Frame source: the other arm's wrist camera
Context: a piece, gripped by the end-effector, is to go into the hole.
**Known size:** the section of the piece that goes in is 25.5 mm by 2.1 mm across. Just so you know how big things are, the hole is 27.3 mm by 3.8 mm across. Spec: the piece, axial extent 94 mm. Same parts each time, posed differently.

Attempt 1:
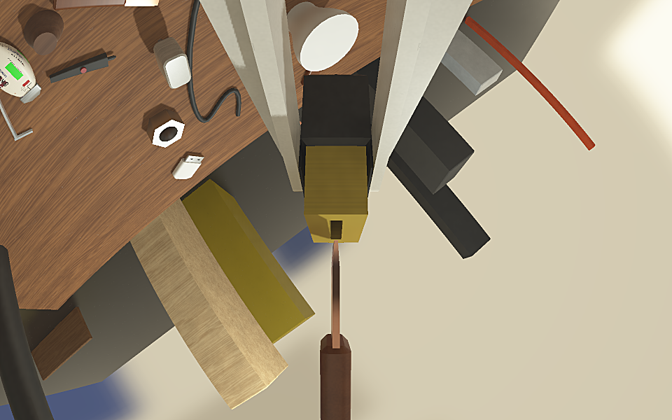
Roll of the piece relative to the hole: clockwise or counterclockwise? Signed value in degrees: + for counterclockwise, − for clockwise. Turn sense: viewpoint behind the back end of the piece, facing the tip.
-1.7

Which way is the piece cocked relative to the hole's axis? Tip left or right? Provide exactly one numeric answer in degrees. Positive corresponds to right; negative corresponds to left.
0.0

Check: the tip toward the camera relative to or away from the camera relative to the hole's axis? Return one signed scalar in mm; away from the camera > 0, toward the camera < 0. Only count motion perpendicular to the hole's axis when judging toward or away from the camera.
+3.0

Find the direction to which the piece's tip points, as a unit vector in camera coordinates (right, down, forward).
[0.00, -0.98, 0.18]

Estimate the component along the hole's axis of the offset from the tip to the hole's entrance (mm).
3.4 mm

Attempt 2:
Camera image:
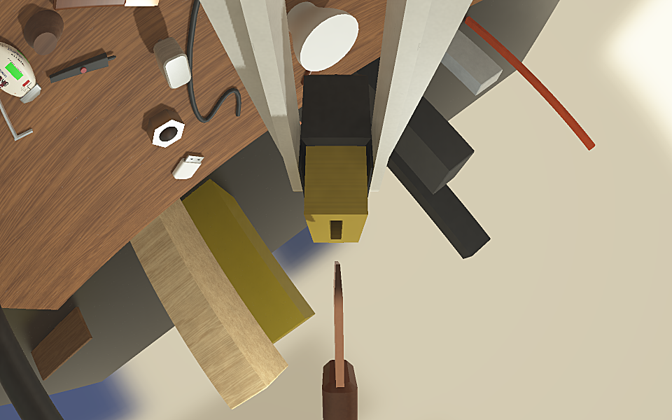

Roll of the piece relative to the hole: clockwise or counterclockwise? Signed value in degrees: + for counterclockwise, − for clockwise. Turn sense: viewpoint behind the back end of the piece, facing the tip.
-0.9

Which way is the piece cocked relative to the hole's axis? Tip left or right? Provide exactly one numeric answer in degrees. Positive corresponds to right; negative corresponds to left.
-1.0

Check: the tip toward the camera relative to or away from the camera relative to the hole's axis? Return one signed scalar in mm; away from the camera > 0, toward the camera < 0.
-11.8

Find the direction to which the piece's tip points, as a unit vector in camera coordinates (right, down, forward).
[-0.02, -0.99, 0.12]

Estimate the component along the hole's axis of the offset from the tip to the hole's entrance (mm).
11.4 mm

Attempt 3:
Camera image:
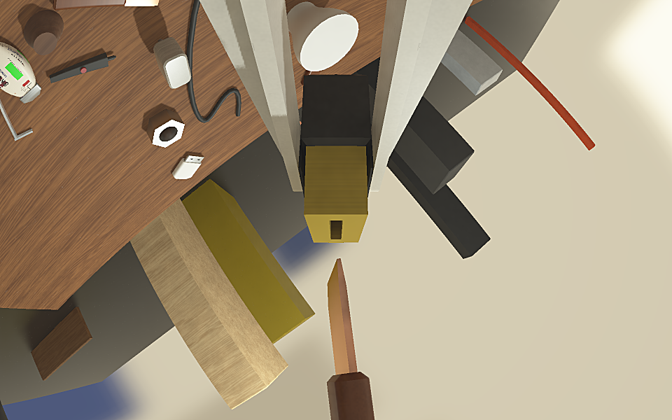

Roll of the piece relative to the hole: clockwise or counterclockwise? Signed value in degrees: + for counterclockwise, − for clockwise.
-8.4

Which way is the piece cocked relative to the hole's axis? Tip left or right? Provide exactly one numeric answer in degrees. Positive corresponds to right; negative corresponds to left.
-6.4

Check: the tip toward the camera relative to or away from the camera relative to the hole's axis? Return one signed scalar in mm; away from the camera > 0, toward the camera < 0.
-0.1

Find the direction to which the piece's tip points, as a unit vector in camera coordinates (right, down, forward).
[-0.11, -0.88, 0.47]

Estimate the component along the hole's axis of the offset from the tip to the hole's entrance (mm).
13.0 mm

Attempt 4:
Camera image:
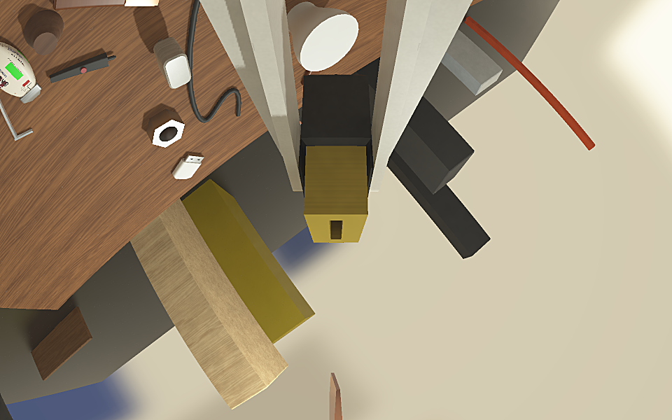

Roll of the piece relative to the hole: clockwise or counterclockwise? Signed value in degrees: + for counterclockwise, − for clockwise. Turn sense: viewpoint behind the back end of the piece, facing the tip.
-4.1

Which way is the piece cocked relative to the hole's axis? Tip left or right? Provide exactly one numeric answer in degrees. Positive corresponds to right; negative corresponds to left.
0.0

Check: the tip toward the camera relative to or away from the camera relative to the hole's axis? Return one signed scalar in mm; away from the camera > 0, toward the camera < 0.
-2.2

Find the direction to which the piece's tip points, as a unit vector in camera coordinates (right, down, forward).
[0.00, -0.96, 0.28]

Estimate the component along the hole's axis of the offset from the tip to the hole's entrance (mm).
46.2 mm

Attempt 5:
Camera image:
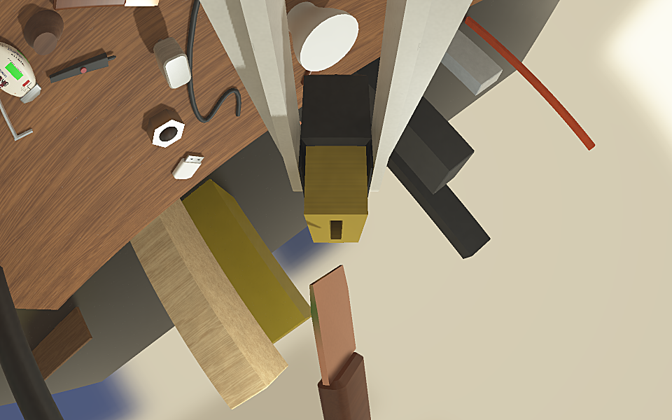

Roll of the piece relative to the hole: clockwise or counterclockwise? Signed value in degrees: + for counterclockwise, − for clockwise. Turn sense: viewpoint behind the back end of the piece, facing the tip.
+21.9

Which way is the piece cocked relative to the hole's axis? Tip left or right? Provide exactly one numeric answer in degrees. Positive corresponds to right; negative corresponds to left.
-7.7

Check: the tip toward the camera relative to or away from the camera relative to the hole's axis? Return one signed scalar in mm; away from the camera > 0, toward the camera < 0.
-2.4

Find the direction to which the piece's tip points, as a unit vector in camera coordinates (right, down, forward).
[-0.13, -0.99, -0.03]

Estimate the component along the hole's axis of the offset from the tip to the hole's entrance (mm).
13.7 mm

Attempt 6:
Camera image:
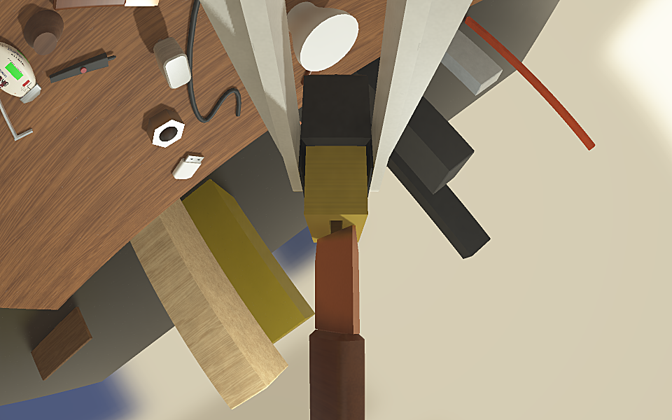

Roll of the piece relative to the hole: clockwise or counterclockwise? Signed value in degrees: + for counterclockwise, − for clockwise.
-27.9

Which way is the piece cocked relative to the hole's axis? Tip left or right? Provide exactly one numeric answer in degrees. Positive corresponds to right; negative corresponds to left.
-0.4

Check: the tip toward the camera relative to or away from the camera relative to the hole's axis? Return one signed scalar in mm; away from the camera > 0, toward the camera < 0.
+1.9

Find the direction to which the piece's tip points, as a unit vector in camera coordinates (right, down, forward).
[-0.01, -0.96, 0.27]

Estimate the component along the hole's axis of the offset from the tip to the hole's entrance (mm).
0.2 mm
